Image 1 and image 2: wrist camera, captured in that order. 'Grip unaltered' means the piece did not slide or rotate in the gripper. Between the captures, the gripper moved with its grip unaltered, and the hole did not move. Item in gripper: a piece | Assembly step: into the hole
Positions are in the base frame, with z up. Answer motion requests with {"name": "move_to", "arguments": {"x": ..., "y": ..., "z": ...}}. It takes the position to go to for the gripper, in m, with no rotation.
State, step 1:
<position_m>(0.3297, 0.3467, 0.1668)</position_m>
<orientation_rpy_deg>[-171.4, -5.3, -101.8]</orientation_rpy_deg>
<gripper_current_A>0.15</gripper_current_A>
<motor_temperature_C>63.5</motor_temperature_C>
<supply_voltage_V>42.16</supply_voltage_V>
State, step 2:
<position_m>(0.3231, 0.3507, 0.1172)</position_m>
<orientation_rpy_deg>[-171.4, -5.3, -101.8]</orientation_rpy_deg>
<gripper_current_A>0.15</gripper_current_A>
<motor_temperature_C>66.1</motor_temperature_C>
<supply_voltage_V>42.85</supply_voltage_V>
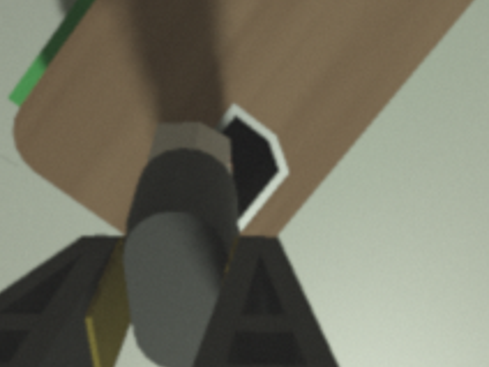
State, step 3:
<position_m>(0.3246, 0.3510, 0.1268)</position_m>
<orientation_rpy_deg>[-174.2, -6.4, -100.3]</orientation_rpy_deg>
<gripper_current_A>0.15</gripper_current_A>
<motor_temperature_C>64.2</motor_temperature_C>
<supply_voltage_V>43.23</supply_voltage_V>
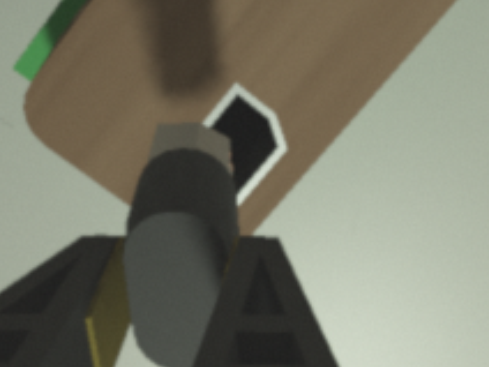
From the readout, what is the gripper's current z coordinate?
0.1268
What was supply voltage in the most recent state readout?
43.23 V
